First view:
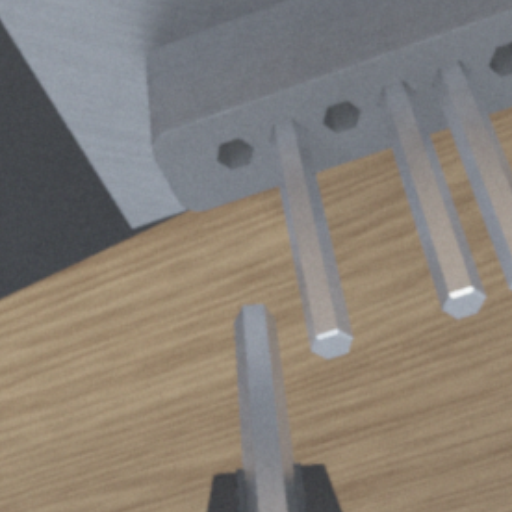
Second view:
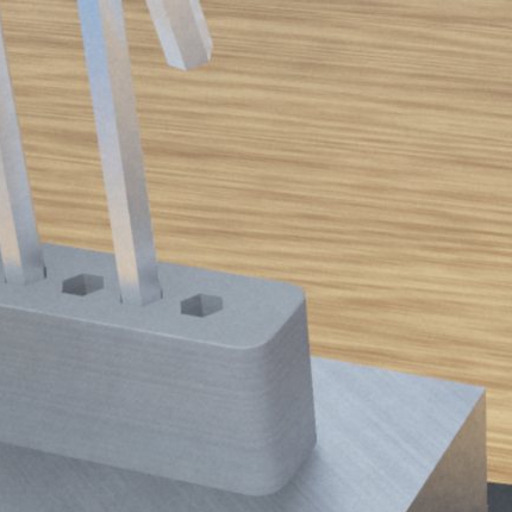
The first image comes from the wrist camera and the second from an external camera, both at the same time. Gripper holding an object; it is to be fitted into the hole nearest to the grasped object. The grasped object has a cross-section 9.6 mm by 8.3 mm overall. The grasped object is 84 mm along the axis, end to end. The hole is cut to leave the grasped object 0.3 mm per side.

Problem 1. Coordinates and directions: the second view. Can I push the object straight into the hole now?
Not yet. Tilt the object's back end 10° right and 13° farther from the camera, pivoting on its tip. Roll it 16° counterclockwise, as seen from its back end. Move the object 3.8 mm left and 1.9 mm closer to the camera. Then slide it straight in.
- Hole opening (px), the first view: (235, 154)
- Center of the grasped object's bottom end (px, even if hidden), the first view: (254, 319)
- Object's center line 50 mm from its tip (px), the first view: (267, 455)
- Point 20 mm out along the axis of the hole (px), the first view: (243, 205)
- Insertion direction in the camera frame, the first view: [-0.15, -0.79, 0.59]
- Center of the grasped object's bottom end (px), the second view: (191, 57)
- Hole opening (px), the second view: (201, 305)
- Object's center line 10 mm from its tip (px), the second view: (177, 15)
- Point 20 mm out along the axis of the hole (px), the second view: (191, 221)
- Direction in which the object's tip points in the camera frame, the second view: [0.20, 0.63, 0.75]
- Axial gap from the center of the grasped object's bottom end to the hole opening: 54.5 mm
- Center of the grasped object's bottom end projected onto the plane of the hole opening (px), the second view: (219, 299)
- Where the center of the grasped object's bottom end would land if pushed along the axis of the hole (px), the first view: (231, 167)
